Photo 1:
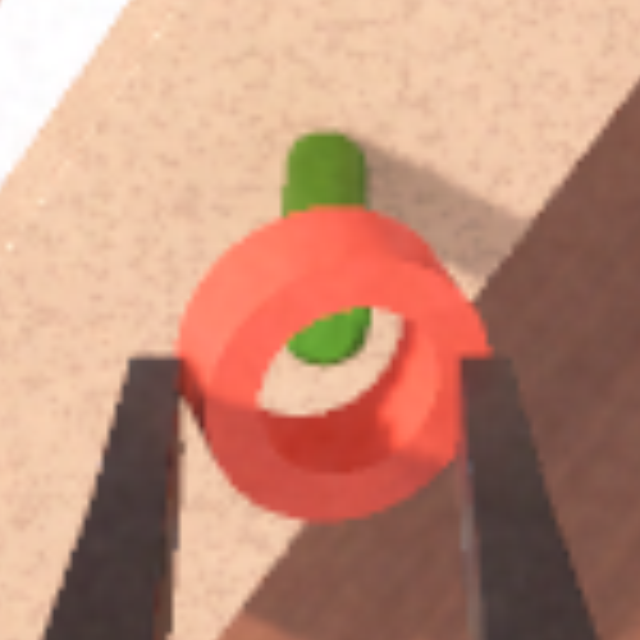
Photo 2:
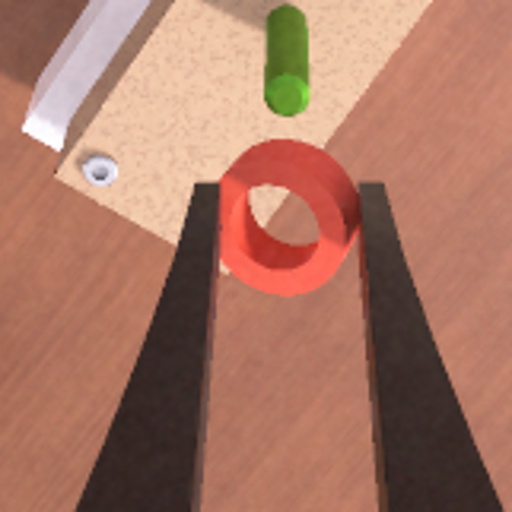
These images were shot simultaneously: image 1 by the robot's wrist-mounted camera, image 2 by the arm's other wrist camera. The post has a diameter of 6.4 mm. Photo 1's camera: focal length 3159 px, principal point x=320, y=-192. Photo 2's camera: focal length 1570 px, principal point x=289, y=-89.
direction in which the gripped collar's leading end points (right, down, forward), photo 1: [-0.31, -0.35, 0.89]
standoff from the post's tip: 14.9 mm
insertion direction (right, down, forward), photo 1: [0.01, -0.32, 0.95]
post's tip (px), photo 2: x=287, y=99
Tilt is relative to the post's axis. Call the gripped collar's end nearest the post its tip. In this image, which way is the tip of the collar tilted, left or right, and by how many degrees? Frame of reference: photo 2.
Right, 18.3 degrees
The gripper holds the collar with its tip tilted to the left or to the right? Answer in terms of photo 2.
The tip is tilted to the right.
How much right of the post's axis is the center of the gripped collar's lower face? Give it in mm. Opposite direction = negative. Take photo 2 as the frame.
+0.4
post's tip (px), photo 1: x=323, y=333
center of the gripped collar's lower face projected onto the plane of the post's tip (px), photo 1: x=315, y=230
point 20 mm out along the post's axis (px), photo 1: x=322, y=485
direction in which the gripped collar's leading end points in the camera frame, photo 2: [0.31, -0.26, 0.92]
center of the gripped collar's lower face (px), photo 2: x=292, y=204
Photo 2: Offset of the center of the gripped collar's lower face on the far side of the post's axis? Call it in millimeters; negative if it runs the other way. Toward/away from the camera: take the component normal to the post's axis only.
+7.8
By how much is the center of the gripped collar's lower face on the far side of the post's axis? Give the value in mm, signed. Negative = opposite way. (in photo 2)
+7.8
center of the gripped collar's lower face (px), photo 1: x=314, y=334
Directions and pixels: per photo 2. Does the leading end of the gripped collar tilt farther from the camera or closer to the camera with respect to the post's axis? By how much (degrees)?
farther, 3.0°
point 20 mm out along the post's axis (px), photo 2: x=288, y=168
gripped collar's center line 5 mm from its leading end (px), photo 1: x=338, y=374
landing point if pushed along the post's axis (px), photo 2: x=291, y=150
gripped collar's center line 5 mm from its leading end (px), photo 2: x=280, y=221
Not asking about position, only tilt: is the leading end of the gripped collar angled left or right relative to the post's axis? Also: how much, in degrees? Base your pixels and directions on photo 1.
left, 18.3°
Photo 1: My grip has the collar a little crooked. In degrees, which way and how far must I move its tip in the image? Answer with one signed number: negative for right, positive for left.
-18.3°
